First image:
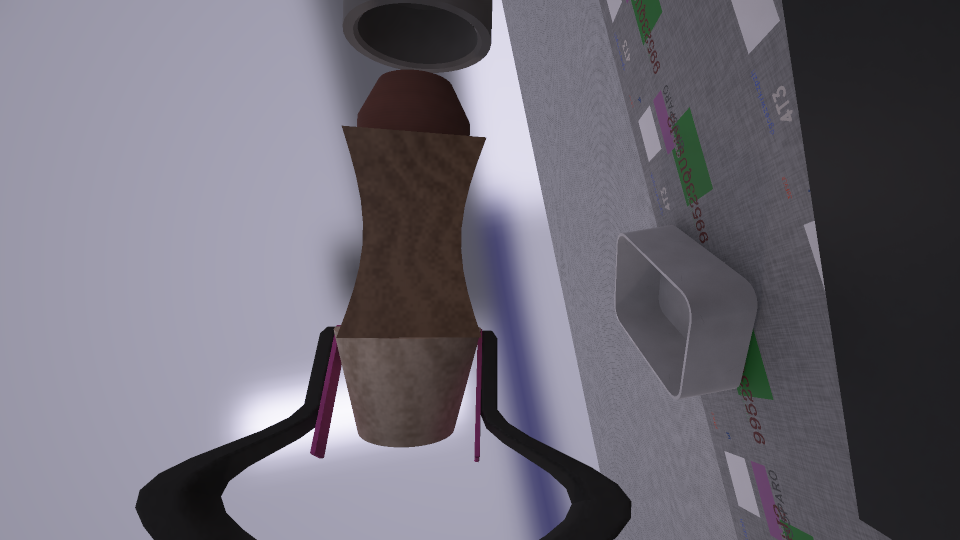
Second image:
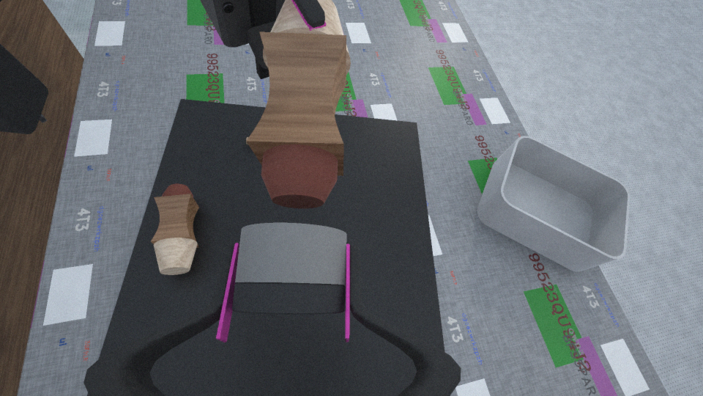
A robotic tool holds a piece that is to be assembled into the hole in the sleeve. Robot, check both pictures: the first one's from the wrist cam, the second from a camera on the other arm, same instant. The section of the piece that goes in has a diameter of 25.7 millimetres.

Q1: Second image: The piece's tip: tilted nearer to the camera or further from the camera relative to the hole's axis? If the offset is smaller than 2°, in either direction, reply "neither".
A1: neither
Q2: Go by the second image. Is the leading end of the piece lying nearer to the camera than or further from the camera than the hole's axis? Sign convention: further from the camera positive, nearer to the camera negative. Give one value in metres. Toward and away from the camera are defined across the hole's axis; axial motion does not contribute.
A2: 0.000
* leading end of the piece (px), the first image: (415, 86)
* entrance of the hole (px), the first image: (418, 40)
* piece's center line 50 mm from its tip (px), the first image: (410, 301)
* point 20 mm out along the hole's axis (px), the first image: (416, 127)
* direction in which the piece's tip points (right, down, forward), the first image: [0.02, -1.00, 0.00]
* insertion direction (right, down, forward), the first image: [0.03, -1.00, 0.00]
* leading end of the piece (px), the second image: (298, 202)
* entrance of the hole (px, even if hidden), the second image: (295, 233)
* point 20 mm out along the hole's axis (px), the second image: (299, 175)
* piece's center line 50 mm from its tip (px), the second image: (306, 75)
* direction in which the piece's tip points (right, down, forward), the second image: [-0.01, 0.96, -0.29]
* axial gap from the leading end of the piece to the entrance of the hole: 0.010 m
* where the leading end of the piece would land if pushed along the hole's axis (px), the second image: (296, 233)
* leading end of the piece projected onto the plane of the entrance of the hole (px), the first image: (416, 41)
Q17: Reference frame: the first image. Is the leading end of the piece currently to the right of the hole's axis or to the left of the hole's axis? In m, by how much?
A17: 0.000 m
